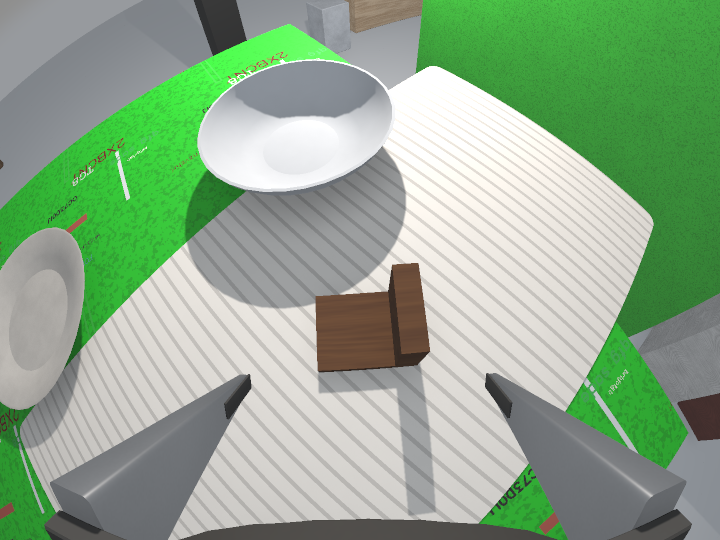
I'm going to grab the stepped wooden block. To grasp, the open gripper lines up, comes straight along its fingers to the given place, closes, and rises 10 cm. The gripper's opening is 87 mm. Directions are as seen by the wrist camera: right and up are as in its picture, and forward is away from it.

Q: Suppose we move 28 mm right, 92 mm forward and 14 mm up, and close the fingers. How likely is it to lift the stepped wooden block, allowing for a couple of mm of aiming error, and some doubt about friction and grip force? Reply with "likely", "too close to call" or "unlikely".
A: too close to call

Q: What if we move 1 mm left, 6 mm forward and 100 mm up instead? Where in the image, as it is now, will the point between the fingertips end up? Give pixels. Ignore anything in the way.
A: (365, 117)

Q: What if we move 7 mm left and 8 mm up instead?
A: (349, 362)

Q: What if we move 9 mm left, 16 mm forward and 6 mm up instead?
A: (344, 358)

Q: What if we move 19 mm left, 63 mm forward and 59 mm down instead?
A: (331, 444)
